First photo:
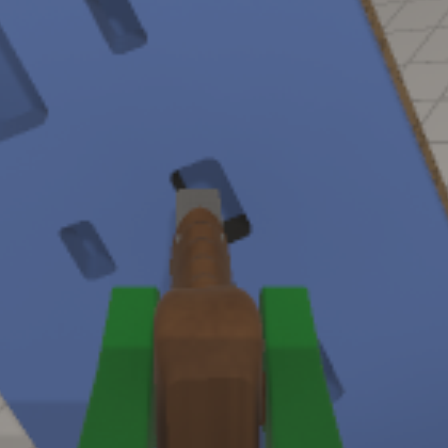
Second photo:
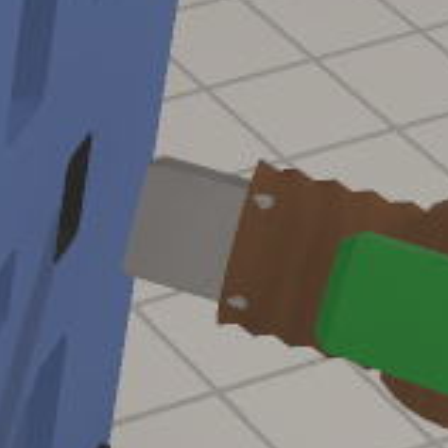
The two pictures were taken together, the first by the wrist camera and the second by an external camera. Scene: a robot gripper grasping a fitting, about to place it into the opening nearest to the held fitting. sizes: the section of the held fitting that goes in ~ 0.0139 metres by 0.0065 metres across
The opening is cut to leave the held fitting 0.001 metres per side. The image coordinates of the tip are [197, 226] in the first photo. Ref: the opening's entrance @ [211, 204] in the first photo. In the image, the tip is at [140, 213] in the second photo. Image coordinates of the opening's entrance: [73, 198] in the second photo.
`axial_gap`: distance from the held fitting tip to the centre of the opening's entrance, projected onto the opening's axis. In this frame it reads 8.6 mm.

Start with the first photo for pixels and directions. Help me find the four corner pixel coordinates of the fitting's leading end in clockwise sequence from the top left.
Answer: [176, 188], [218, 187], [218, 263], [177, 264]
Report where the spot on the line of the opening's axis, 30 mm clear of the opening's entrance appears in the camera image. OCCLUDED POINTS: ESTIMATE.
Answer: [212, 319]
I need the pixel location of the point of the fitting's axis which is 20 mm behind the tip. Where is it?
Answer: [202, 303]
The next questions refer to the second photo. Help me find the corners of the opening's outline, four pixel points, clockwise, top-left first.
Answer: [93, 125], [78, 232], [52, 270], [67, 162]
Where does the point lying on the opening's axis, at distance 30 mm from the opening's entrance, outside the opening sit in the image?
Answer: [321, 278]
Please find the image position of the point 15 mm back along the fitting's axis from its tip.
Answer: [267, 250]
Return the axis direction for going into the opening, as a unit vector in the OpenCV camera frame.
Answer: [-0.87, -0.28, 0.41]
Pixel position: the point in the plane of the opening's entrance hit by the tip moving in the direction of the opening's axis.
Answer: [70, 190]
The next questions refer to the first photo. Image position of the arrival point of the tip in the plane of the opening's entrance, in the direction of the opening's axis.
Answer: [198, 197]
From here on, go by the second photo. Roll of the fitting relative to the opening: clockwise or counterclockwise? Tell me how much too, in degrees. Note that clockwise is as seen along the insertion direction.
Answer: 24° clockwise
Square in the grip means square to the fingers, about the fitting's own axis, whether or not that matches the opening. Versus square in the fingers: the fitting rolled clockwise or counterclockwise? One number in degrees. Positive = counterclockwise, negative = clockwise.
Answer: 0
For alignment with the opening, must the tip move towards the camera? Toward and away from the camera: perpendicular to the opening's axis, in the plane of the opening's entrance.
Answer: no
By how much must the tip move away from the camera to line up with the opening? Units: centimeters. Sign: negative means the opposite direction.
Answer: 0.23
